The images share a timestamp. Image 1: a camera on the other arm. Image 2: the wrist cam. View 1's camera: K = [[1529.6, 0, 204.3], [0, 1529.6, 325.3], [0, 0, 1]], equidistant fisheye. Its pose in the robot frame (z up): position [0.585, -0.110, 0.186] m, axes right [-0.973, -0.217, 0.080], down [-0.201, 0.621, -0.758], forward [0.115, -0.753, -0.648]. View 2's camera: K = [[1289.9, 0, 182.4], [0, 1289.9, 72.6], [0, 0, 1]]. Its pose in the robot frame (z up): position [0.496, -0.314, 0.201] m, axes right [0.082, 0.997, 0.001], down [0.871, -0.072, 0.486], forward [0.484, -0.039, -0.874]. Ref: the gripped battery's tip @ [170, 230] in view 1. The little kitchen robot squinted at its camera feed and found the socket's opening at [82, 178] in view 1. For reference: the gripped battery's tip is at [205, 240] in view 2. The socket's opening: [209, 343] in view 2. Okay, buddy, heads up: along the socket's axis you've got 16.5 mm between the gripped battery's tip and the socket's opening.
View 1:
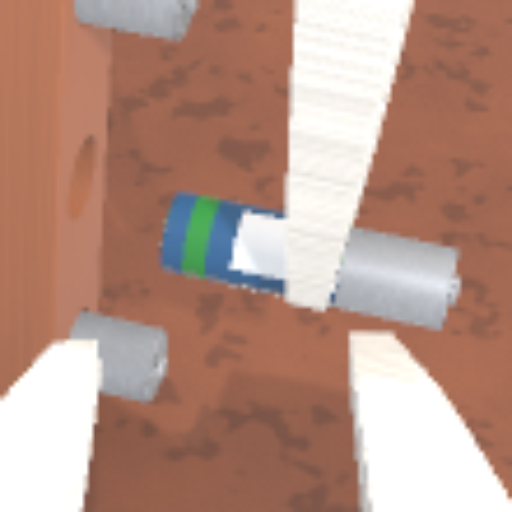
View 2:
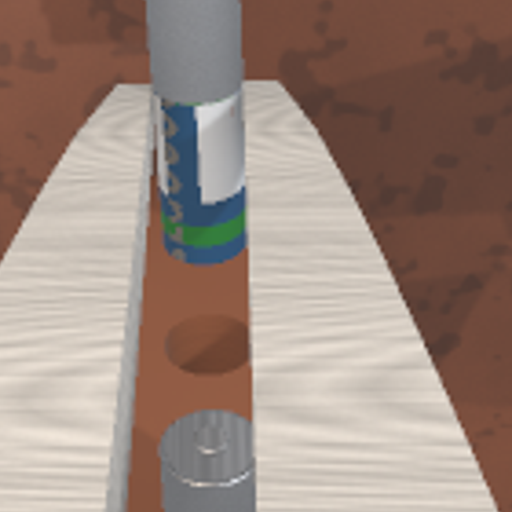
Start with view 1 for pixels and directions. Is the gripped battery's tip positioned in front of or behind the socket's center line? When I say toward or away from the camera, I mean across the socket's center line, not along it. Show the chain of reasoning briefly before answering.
View 1: tip at [170, 230], socket at [82, 178]
View 2: tip at [205, 240], socket at [209, 343]
Let g be the gap along the axis, d the offset away from view 1's camera, and s the offset downward in view 1
s ≈ 5.6 mm
In view 1 it looks 17.0 mm out along the axis: 0.97 g + 0.24 d = 17.0
In view 2 it looks 0.1 mm across the axis (right is positive): -0.79 d + 0.61 s = 0.1
Solving: g = 16.5 mm, d = 4.2 mm
So: behind
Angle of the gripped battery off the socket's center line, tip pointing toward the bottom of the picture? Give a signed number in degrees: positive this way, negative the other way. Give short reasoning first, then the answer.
Tip at [170, 230]
50 mm back along its center line: [450, 290]
If it were straight, that would be at [450, 293]
The difference has a component of 3.8 px toward the top of the picture
At about 5.81 px/mm, that's 3.8 / 5.81 = 0.7 mm
Its tail end leans asin(0.7 / 50) = 1° that way, so its tip points toward the bottom of the picture
So: 1
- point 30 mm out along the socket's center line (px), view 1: [248, 215]
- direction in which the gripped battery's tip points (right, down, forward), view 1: [-0.97, -0.21, 0.14]
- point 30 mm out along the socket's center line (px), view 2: [203, 197]
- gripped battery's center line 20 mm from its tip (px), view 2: [200, 140]
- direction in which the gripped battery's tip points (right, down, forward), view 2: [0.05, 0.87, 0.49]
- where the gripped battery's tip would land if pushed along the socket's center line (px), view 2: [208, 317]
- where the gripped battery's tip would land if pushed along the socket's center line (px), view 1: [80, 210]
